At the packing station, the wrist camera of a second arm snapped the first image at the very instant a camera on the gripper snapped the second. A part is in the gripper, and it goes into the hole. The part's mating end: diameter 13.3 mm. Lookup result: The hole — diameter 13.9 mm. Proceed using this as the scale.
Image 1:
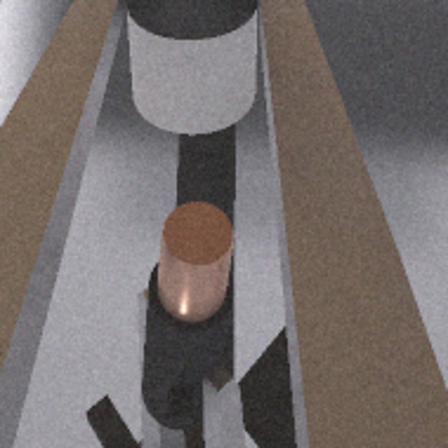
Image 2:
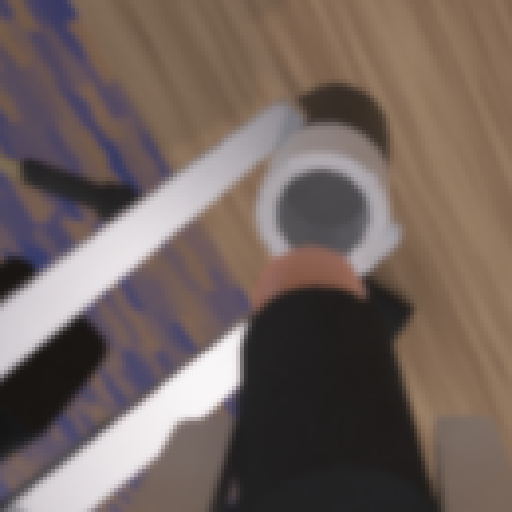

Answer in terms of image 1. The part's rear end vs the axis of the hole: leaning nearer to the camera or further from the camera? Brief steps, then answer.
Tip at (198, 232)
50 mm back along its center line: (180, 379)
If it were straight, that would be at (201, 397)
The difference has a component of 18.5 px further from the camera
At about 5.02 px/mm, that's 18.5 / 5.02 = 3.7 mm
Its rear end leans asin(3.7 / 50) = 4° that way, so its tip points nearer to the camera
So: further
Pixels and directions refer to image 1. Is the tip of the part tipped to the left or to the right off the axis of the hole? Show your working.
Tip at (198, 232)
50 mm back along its center line: (180, 379)
If it were straight, that would be at (201, 397)
The difference has a component of 20.8 px to the left
At about 4.69 px/mm, that's 20.8 / 4.69 = 4.4 mm
Its rear end leans asin(4.4 / 50) = 5° that way, so its tip points to the right
So: right
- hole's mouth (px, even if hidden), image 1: (194, 91)
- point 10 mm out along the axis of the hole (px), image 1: (195, 138)
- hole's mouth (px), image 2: (322, 215)
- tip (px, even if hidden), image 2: (308, 296)
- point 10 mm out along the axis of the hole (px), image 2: (319, 237)
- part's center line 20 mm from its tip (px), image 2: (318, 371)
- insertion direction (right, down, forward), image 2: [-0.01, -0.35, 0.94]
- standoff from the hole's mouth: 32.5 mm
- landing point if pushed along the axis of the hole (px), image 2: (323, 215)
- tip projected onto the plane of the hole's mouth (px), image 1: (194, 91)
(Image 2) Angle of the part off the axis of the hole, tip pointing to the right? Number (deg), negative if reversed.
-7
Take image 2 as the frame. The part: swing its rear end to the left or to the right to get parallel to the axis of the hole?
left
